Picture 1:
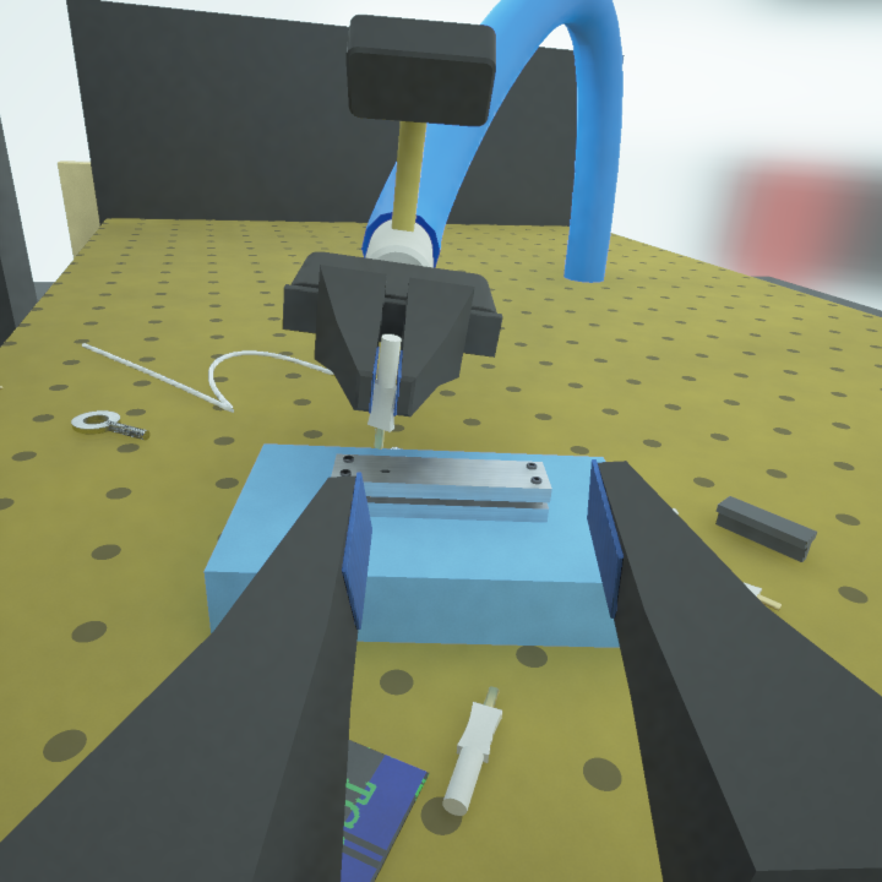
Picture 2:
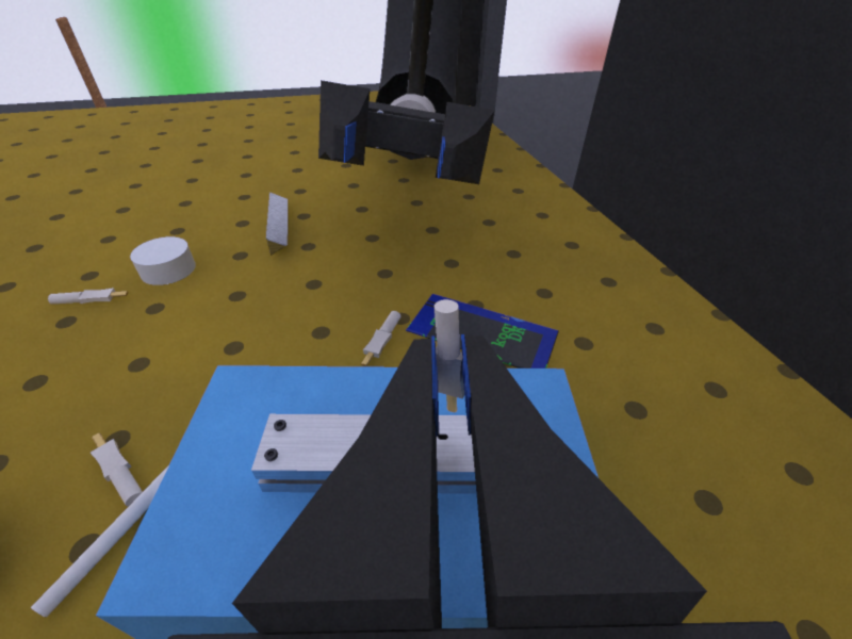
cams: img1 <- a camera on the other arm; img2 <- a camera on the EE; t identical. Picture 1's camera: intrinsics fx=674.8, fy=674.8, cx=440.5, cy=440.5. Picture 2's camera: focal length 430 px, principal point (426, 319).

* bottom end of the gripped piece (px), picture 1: (378, 447)
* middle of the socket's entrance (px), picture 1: (385, 471)
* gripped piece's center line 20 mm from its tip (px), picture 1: (383, 401)
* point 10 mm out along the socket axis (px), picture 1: (386, 449)
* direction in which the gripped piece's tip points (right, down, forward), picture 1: [-0.15, 0.86, 0.48]
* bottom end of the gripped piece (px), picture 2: (452, 409)
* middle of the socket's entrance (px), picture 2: (442, 436)
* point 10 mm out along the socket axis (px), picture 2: (443, 420)
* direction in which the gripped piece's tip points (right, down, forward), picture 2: [0.08, 0.79, 0.61]
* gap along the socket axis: 12.1 mm
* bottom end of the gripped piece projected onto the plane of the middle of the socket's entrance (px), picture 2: (450, 429)
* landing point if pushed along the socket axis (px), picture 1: (377, 474)

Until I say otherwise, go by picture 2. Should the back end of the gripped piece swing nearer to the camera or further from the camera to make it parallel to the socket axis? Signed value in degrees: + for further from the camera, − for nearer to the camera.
-3

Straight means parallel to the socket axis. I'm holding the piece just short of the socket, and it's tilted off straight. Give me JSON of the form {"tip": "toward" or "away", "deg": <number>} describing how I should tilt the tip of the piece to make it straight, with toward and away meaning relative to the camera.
{"tip": "away", "deg": 3}

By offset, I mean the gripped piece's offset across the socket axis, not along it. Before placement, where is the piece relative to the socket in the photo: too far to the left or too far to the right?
It's too far to the right.

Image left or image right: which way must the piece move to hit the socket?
Image left

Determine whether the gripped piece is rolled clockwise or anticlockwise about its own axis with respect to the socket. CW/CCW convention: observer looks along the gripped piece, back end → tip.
clockwise

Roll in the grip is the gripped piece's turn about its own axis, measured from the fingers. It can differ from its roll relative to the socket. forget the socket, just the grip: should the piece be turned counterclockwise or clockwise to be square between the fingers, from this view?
counterclockwise

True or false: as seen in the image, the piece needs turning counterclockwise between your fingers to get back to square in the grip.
True

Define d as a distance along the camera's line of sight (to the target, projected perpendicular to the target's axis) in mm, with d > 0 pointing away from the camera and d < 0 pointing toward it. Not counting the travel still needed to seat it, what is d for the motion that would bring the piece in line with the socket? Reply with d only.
-3.5

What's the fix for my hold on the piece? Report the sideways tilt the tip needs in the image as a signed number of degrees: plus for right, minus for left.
-5°

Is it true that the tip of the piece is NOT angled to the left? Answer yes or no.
yes

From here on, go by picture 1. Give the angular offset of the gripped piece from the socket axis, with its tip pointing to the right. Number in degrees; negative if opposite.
-5

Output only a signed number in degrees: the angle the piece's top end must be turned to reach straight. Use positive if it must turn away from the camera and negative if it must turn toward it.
4

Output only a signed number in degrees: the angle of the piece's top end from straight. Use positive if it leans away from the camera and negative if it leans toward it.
-4
